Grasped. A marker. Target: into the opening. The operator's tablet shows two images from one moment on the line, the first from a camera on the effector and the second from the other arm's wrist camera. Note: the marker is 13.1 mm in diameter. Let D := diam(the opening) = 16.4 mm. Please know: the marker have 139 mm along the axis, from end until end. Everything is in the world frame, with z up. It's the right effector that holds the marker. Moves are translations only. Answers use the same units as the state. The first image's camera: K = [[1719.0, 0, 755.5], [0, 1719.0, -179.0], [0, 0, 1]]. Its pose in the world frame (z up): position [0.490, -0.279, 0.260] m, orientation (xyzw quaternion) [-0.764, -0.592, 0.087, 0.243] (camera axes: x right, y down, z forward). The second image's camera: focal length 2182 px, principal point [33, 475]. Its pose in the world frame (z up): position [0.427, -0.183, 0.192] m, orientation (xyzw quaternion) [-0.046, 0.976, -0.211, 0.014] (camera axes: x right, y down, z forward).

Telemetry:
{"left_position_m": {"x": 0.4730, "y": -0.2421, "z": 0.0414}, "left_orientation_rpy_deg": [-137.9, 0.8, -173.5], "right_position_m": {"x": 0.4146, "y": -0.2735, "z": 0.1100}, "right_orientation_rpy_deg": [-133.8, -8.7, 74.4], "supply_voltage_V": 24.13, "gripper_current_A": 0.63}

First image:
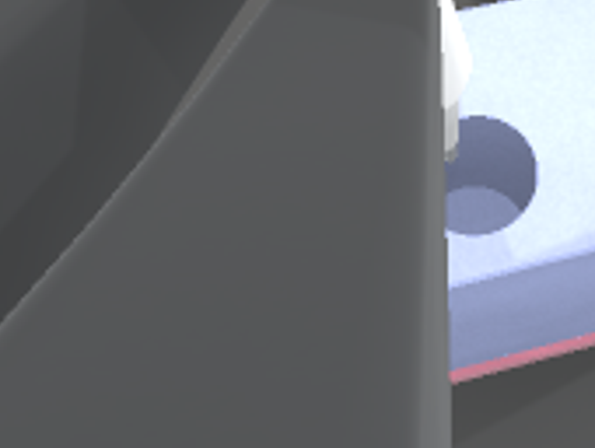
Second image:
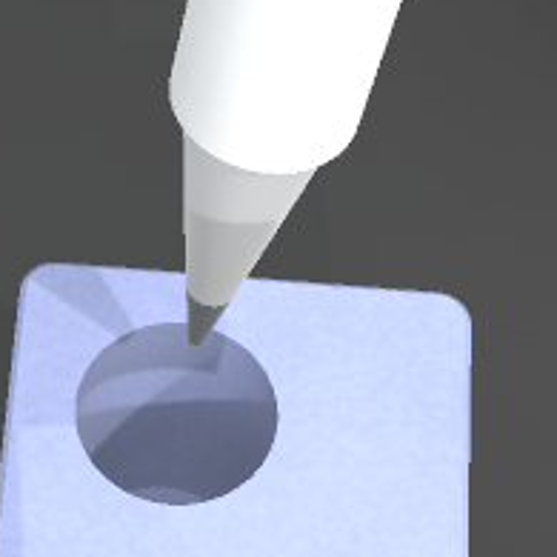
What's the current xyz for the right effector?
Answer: {"x": 0.4146, "y": -0.2735, "z": 0.1100}
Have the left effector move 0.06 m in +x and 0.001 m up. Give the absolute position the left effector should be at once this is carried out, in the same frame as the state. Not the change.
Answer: {"x": 0.5330, "y": -0.2421, "z": 0.0424}
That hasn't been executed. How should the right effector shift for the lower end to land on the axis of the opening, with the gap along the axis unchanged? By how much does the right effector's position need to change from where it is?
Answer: {"x": 0.0010, "y": 0.0032, "z": 0.0000}
